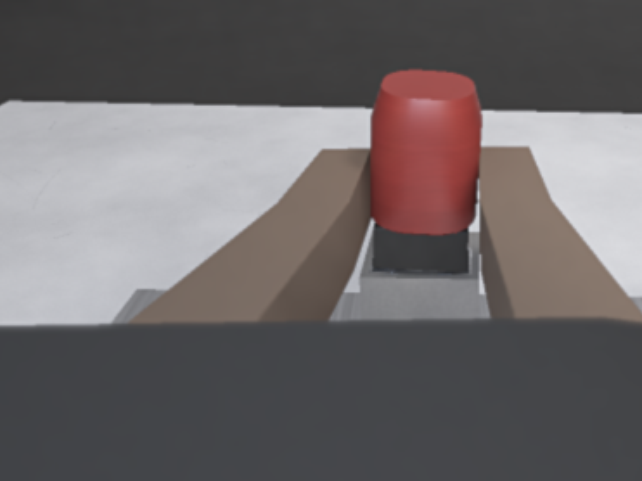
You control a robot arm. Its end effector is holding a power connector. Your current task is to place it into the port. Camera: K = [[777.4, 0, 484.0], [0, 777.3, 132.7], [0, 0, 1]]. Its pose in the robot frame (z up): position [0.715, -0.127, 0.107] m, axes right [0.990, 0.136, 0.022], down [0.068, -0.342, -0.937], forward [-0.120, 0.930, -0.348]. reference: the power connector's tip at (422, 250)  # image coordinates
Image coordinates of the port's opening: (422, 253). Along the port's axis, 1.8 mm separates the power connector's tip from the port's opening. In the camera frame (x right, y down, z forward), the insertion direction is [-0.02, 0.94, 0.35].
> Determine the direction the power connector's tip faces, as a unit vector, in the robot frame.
[-0.05, 0.05, -1.00]
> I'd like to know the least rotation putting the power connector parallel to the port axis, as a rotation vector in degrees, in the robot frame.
[-3, -3, 0]
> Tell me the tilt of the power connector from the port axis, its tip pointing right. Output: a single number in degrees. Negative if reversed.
-2
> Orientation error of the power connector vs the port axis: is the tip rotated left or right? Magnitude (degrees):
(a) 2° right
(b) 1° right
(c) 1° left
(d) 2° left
d
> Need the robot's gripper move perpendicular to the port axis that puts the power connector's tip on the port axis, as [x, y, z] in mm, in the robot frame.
[-0.3, 2.0, 0.0]
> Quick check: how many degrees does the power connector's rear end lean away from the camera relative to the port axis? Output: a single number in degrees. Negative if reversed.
-3
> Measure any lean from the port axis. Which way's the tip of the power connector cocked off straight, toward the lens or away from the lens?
Away
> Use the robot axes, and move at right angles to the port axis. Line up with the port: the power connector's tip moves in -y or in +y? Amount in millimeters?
2.0 mm +y
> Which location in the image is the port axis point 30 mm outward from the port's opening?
(422, 110)
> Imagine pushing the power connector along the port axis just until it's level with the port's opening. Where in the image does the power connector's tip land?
(422, 258)
